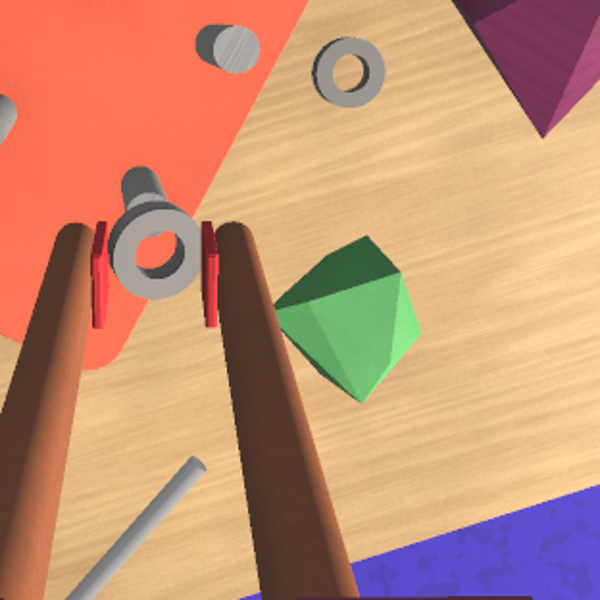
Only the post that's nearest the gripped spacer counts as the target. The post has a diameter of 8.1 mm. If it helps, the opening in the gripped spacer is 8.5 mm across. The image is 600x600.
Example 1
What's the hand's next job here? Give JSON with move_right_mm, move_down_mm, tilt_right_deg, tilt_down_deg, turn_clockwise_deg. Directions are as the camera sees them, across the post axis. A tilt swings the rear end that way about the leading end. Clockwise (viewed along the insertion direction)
{"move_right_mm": 0.0, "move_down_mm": -3.4, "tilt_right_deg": -13, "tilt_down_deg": -6, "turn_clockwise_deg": 0}
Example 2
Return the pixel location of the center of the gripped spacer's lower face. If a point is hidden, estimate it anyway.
(151,244)
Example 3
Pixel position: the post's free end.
(149,215)
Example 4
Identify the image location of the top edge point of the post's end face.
(149,192)
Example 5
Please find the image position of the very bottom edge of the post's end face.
(149,237)
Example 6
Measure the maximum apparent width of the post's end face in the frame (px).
46 px
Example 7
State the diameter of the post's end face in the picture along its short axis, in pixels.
44 px
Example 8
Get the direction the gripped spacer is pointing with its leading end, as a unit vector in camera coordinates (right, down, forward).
[-0.29, -0.27, 0.92]
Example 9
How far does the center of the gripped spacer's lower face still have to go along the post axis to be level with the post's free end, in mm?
Can't tell exactly from nearly end-on: about 0 to 16 mm. A side view would settle it.
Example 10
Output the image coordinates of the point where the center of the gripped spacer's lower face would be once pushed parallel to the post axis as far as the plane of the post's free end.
(149,234)
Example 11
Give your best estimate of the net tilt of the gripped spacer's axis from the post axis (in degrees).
14 degrees
